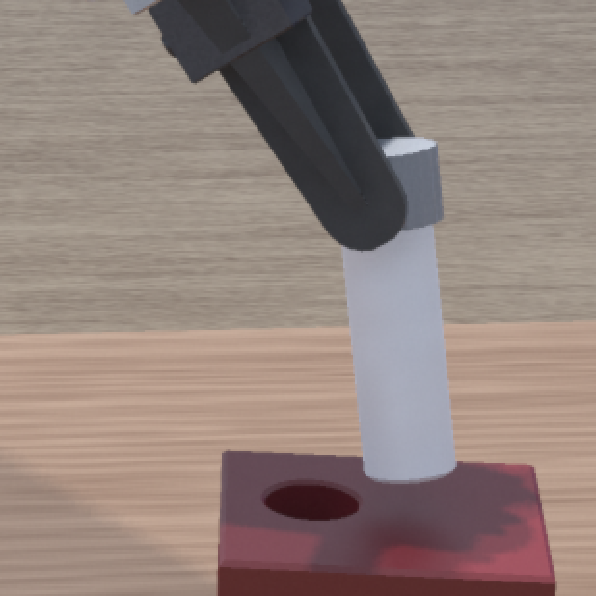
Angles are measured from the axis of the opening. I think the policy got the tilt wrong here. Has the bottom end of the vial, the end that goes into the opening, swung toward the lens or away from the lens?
toward

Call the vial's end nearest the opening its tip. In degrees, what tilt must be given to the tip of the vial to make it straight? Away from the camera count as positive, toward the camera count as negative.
+8°

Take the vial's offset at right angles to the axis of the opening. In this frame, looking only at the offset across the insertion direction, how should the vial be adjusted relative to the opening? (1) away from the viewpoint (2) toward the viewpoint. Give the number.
1

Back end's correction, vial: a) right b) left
a

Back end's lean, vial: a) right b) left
b

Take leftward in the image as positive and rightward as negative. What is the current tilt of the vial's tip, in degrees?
-8°

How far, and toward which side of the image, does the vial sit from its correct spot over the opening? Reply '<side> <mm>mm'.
right 18.8mm

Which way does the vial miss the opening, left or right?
right
